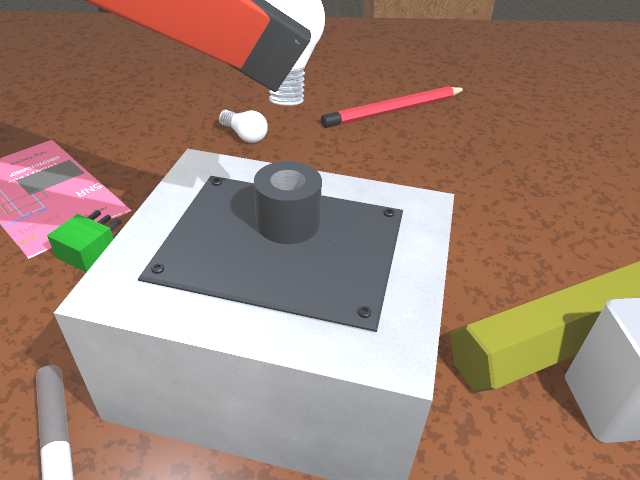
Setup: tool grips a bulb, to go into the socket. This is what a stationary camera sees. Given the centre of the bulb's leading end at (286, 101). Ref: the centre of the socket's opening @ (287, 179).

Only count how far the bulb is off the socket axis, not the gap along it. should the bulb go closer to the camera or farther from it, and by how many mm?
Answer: farther from the camera, 3.0 mm
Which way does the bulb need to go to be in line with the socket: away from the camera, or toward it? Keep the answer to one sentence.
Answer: It needs to go away from the camera.
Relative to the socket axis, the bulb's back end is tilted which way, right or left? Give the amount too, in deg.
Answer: Right, 1.5 degrees
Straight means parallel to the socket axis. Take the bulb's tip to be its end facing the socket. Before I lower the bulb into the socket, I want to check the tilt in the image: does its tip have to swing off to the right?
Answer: Yes
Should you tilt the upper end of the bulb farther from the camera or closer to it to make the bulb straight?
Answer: closer
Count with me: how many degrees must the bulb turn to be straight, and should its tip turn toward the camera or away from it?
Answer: 11.9 degrees, away from the camera.
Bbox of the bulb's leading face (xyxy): [269, 96, 303, 105]
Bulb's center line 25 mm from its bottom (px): (287, 22)
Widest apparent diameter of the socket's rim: 35 px
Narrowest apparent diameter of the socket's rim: 20 px
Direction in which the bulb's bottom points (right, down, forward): [-0.05, 0.87, 0.49]
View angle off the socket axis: 54.5 degrees
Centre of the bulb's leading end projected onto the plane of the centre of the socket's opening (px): (287, 184)
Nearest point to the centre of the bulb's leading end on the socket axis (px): (287, 96)
